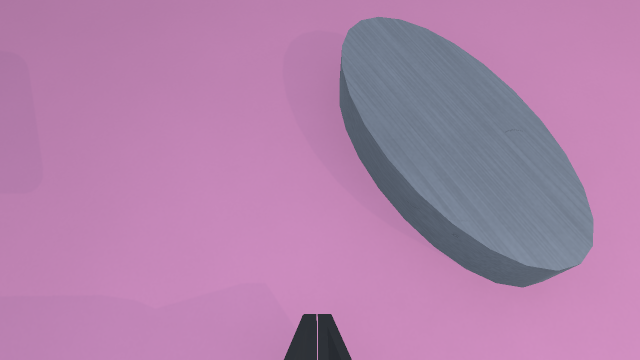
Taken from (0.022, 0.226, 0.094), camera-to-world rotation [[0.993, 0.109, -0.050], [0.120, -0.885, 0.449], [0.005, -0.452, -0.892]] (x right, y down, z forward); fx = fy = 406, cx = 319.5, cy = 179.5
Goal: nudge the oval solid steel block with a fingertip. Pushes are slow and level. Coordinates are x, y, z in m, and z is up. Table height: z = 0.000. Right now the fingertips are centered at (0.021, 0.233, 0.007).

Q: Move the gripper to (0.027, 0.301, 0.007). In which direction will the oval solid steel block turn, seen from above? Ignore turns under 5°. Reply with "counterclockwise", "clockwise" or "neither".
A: clockwise
